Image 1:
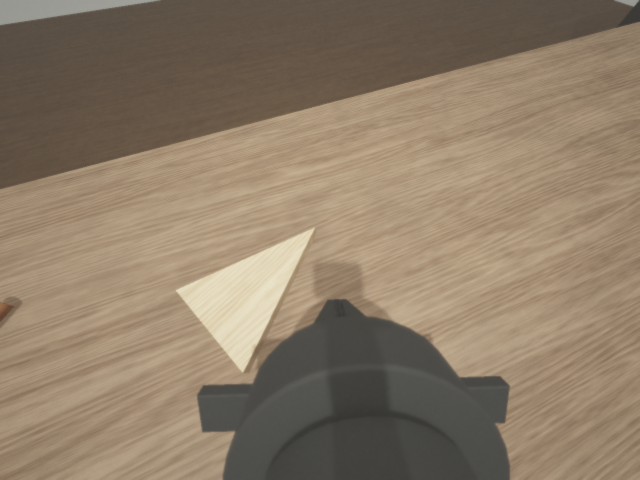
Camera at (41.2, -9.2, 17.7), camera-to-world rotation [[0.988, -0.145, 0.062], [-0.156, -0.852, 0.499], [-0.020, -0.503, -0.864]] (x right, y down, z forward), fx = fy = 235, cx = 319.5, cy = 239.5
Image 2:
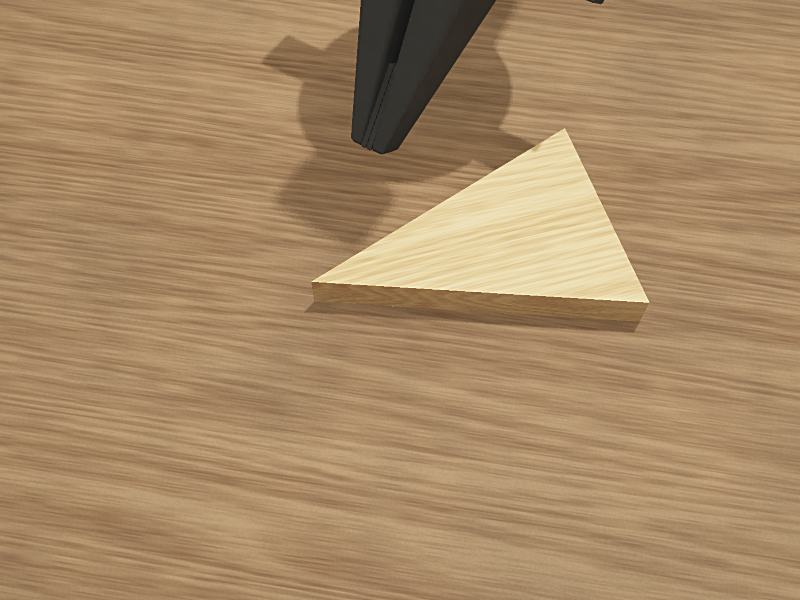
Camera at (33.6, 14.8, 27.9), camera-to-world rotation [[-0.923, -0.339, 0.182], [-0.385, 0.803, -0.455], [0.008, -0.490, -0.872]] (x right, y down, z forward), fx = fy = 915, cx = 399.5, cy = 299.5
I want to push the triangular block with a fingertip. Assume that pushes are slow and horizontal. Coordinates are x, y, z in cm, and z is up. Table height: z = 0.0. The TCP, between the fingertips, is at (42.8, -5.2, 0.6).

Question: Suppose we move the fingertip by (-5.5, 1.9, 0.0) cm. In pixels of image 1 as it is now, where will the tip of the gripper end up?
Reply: (258, 295)

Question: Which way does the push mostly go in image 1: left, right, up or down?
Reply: left

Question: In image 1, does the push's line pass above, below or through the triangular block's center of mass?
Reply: Through it

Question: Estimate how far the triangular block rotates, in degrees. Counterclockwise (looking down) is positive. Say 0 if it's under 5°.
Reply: 0

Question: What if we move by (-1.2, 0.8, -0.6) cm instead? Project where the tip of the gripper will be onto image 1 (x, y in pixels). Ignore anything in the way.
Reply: (319, 303)

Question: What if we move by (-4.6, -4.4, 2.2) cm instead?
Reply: (270, 394)
